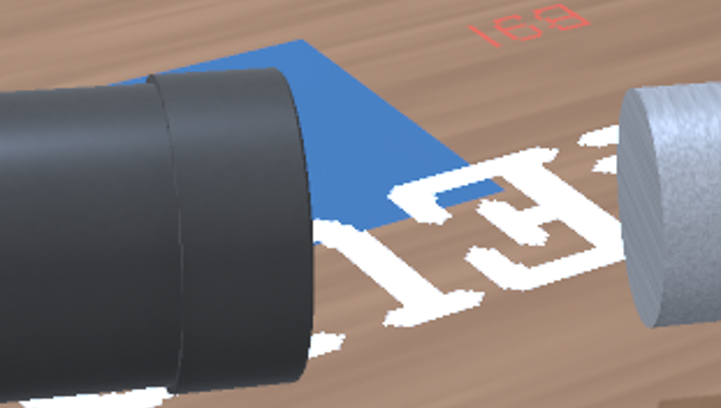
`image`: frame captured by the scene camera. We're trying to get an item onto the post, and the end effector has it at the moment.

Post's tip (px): (639, 207)
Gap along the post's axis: 30.2 mm
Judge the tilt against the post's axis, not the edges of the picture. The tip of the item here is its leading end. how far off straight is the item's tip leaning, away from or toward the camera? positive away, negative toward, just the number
+5.7°
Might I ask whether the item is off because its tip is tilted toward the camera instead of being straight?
No
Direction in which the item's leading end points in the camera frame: [0.92, -0.05, 0.40]
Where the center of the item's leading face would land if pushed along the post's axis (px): (648, 193)
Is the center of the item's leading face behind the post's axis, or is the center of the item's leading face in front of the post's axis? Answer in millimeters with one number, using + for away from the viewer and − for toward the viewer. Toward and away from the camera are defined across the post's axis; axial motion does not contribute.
-4.7
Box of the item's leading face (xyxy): [259, 67, 315, 380]
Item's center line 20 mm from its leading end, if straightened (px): (29, 245)
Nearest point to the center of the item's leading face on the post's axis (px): (283, 238)
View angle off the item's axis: 80.8°
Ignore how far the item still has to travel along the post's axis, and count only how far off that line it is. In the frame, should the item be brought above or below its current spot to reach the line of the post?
Below
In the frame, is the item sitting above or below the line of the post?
Above
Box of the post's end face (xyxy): [616, 88, 664, 326]
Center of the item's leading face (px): (285, 224)
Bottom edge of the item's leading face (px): (296, 381)
